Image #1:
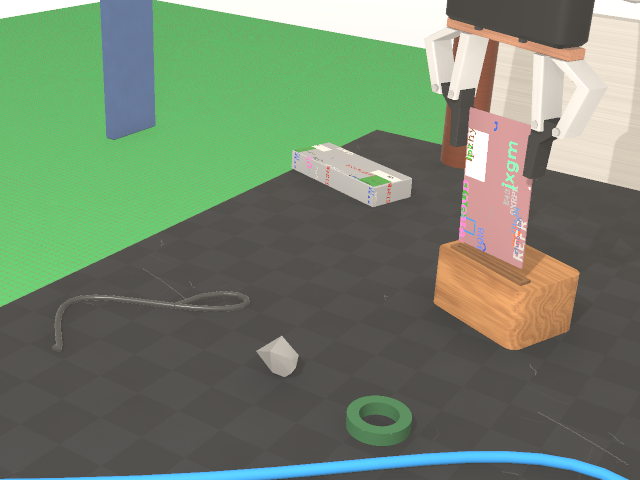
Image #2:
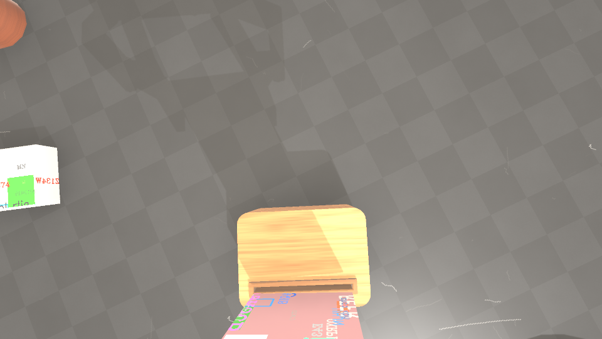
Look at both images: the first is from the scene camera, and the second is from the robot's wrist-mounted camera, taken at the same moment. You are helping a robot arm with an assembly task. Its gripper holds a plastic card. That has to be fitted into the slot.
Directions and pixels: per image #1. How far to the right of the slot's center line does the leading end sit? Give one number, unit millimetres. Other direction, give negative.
-0.6
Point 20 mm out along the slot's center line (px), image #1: (493, 232)
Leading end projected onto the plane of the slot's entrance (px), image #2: (302, 289)
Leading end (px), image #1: (489, 254)
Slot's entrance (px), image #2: (302, 288)
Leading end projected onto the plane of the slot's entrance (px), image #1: (488, 262)
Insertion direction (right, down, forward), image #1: [-0.05, 0.91, 0.41]
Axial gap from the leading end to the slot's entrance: 5.5 mm
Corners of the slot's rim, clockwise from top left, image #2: (253, 287), (352, 284), (352, 289), (253, 292)
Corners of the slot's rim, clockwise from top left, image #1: (456, 245), (460, 244), (524, 279), (520, 280)
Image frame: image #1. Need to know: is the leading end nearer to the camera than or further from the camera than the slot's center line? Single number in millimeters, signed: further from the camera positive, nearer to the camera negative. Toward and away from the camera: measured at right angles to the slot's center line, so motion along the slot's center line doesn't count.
-0.6
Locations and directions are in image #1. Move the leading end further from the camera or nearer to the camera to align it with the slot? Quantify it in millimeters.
Further, 0.6 mm
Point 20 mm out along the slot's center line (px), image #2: (301, 303)
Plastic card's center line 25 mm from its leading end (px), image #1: (493, 215)
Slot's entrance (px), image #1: (489, 261)
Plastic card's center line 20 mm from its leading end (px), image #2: (298, 309)
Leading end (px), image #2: (302, 293)
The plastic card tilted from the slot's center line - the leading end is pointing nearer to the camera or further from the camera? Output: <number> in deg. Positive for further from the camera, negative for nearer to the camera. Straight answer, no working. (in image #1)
-2
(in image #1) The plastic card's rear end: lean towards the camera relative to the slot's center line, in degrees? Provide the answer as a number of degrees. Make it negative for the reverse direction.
-2
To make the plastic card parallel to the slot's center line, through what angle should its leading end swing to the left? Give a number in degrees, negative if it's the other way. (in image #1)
2
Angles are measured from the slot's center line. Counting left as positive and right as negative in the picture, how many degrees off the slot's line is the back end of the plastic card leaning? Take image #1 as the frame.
2°
